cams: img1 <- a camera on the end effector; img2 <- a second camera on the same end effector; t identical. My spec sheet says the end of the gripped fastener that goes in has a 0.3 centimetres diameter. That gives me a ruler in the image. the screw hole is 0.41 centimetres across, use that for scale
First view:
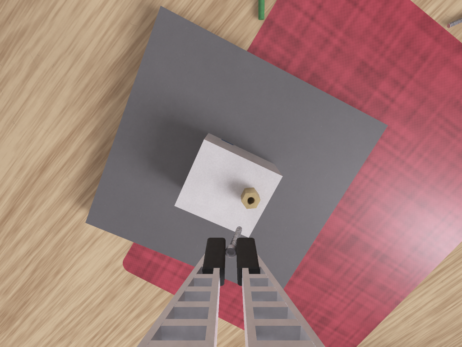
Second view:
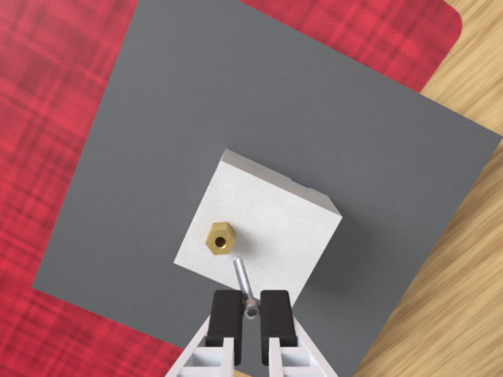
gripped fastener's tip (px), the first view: (239,228)
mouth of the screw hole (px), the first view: (250,200)
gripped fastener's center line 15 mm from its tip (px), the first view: (234,241)
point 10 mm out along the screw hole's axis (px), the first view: (252,207)
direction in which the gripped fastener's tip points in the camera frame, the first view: [0.17, -0.16, 0.97]
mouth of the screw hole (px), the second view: (220,242)
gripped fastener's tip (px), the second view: (237,260)
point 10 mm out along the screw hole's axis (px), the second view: (218,253)
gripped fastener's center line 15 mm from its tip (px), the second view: (245,288)
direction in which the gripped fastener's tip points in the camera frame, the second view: [-0.17, -0.35, 0.92]
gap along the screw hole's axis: 26 mm
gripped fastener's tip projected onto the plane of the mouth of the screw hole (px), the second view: (240,231)
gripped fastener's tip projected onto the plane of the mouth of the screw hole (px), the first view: (238,207)
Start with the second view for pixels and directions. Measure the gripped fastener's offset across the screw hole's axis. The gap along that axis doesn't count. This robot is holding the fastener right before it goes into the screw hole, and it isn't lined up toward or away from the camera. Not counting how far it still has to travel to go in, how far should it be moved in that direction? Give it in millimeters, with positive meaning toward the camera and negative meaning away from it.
-5 mm
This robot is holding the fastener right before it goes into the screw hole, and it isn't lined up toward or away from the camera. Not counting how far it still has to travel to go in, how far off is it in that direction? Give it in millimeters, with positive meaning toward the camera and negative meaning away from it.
+5 mm
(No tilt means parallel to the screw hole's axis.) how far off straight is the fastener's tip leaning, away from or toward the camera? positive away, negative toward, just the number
-5°
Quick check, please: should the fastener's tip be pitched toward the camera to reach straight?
No
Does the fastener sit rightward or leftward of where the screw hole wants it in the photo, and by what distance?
Rightward, 7 mm
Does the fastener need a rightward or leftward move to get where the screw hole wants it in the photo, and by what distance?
Leftward, 7 mm
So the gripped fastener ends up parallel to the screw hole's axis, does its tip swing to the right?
yes
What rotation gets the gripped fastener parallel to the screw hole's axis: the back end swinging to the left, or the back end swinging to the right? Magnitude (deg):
left, 11°
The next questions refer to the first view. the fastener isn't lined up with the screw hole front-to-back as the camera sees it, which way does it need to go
forward, toward the camera
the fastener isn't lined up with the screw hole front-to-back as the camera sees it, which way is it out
back, away from the camera
